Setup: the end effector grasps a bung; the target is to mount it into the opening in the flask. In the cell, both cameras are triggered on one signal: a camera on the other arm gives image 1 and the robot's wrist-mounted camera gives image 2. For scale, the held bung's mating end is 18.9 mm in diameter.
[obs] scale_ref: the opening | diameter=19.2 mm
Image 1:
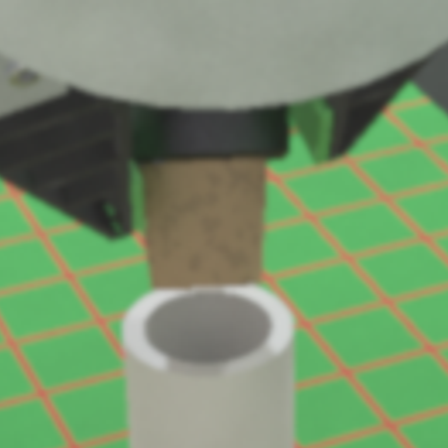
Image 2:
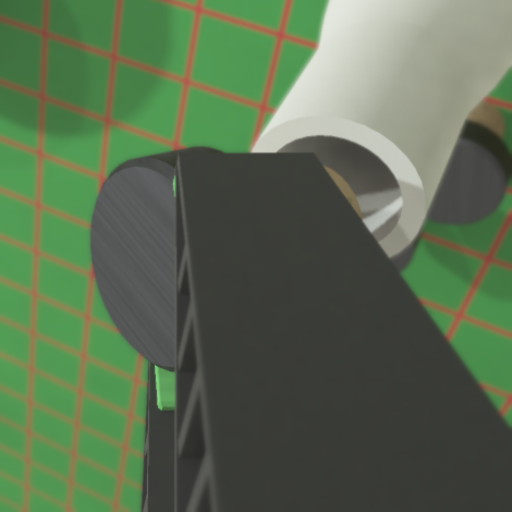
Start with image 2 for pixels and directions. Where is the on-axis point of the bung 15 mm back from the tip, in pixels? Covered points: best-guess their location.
[232, 244]

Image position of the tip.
[315, 221]

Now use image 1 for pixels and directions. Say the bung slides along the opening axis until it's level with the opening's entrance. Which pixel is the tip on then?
[208, 325]

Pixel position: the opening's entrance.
[207, 326]

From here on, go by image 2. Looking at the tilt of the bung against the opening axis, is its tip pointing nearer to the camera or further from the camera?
Further

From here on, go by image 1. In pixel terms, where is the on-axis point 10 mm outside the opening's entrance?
[205, 268]

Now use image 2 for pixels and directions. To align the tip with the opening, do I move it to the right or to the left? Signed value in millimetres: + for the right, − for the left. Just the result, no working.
0.1

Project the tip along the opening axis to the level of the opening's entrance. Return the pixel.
[330, 193]

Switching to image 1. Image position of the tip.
[206, 287]

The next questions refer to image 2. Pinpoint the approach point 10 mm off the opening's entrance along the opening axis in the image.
[308, 237]

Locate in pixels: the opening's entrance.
[331, 194]

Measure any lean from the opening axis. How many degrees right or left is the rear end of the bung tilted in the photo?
31° left.

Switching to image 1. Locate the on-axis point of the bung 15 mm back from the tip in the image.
[201, 183]

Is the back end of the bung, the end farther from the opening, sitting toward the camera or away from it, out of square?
Away from it

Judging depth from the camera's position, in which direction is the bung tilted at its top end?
Away from the camera's position
